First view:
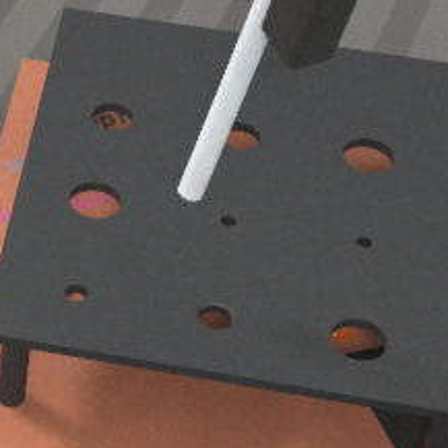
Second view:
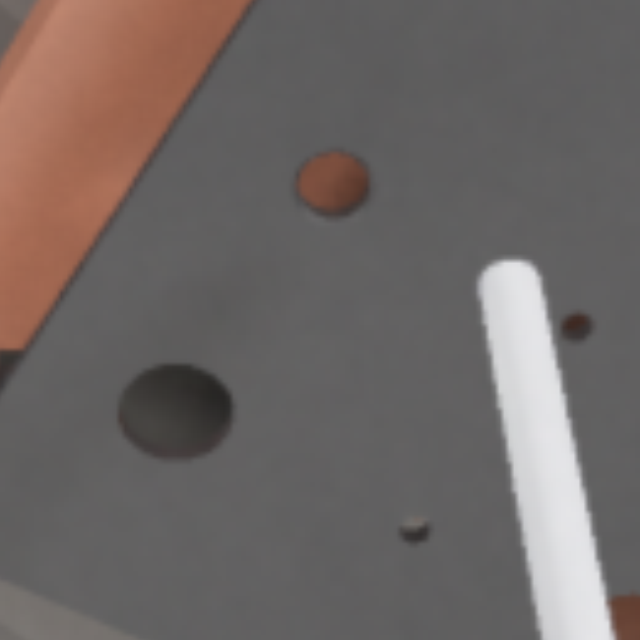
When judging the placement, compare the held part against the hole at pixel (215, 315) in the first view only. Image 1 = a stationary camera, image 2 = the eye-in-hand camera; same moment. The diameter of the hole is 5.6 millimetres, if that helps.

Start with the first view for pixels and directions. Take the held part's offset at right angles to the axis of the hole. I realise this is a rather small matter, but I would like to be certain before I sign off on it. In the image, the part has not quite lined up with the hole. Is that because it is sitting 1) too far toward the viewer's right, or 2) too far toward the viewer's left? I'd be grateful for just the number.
2

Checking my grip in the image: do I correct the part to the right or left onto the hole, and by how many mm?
Right, 8.0 mm

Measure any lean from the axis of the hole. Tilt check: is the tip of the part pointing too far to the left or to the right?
left

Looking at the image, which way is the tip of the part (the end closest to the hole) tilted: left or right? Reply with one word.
left

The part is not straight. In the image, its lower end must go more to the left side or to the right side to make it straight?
right

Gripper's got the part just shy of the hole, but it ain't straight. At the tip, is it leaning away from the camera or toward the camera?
Toward

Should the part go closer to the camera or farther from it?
Closer

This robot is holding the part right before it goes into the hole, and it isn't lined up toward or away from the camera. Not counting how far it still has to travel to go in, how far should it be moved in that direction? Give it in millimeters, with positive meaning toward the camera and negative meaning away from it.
+7.5 mm

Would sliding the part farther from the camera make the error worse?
Yes
